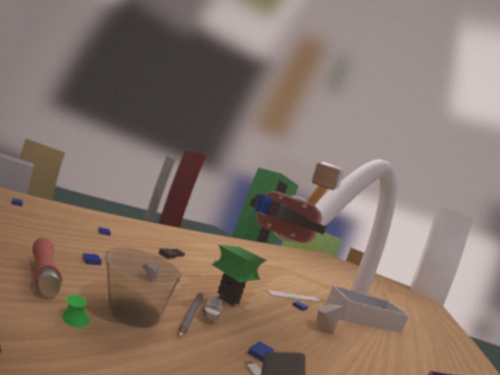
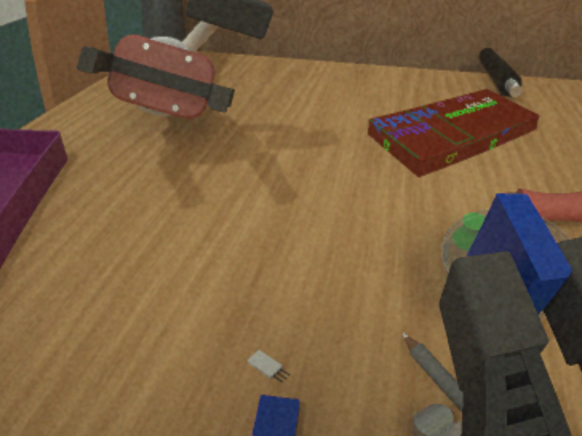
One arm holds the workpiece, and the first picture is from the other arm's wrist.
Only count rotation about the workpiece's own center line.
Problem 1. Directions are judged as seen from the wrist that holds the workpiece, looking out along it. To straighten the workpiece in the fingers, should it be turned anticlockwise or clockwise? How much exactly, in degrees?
Anticlockwise, 8°

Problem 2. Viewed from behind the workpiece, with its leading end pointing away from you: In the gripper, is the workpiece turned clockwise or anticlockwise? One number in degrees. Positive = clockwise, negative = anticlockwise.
+8

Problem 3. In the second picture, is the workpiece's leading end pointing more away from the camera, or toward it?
Away
